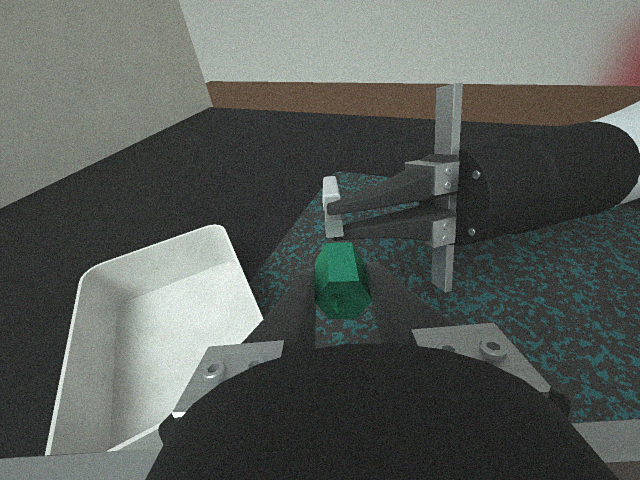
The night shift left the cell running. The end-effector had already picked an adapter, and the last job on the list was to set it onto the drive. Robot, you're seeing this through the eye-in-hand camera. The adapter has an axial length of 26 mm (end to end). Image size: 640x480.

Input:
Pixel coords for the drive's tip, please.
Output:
(334, 228)
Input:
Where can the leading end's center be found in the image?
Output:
(338, 259)
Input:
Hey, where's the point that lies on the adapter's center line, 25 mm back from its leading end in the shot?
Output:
(343, 298)
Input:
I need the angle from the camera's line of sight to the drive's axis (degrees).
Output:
19°
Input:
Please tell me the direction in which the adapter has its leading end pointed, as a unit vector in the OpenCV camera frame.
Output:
[-0.01, -0.52, 0.85]
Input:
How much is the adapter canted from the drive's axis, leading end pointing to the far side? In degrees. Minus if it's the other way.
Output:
-11
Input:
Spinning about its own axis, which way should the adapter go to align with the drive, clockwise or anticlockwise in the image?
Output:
It should go clockwise.
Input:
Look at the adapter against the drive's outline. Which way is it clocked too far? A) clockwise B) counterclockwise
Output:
B
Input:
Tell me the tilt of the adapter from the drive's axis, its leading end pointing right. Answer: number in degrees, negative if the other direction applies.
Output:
0
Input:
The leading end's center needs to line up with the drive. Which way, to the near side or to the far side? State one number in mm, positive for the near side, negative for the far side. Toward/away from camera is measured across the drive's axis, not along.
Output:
+4.8
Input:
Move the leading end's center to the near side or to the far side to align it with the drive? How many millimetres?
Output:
near side, 4.8 mm
